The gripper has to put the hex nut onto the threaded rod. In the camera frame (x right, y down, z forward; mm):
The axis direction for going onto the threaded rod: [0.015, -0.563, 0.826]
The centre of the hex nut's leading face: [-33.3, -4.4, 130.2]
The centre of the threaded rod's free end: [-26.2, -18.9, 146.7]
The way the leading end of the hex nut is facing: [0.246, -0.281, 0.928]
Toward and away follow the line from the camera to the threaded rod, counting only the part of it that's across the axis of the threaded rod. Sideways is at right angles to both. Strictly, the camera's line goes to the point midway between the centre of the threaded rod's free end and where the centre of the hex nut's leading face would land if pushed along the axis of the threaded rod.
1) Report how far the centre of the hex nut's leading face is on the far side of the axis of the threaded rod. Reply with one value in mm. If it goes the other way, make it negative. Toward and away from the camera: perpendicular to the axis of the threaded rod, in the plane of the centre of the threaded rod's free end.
+5.3

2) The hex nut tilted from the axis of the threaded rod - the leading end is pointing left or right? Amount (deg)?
Right, 19.4°

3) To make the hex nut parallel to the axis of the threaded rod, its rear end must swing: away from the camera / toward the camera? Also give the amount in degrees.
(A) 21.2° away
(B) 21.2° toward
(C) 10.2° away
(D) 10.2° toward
C

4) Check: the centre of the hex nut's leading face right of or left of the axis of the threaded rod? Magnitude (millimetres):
Left, 5.0 mm
